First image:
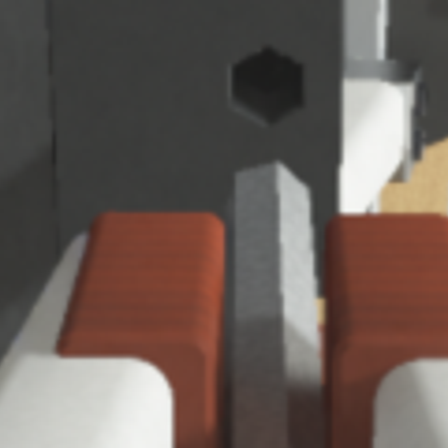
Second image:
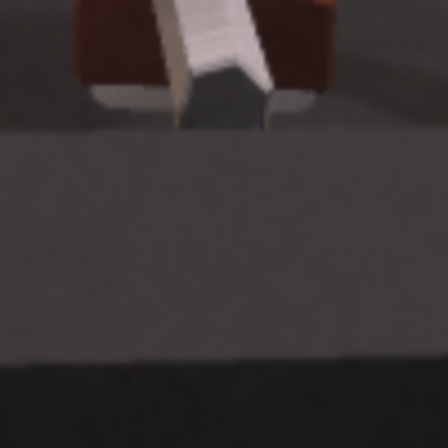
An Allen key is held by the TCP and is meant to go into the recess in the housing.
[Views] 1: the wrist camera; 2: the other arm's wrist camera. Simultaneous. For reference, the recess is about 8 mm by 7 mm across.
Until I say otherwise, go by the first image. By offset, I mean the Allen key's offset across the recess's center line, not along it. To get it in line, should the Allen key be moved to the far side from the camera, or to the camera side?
To the camera side, 2.3 mm.
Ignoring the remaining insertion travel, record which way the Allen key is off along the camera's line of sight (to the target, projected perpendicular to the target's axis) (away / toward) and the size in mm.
Away, 2.3 mm
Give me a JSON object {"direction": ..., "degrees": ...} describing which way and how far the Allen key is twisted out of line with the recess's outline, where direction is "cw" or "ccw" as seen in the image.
{"direction": "cw", "degrees": 15}
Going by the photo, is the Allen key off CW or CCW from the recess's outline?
It's off 15° CW.
